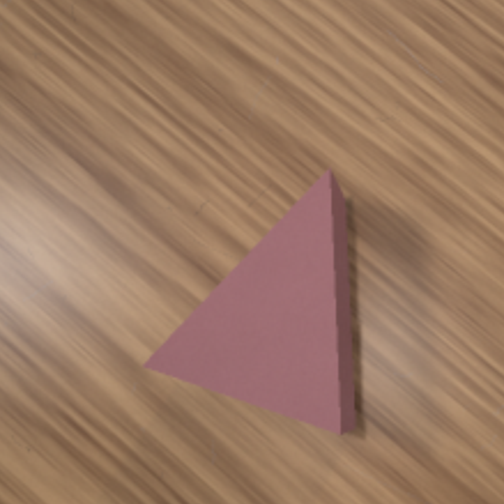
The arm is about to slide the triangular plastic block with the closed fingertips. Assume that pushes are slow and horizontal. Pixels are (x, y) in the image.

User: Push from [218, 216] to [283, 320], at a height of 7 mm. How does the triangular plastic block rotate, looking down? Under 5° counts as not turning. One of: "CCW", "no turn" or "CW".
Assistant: no turn
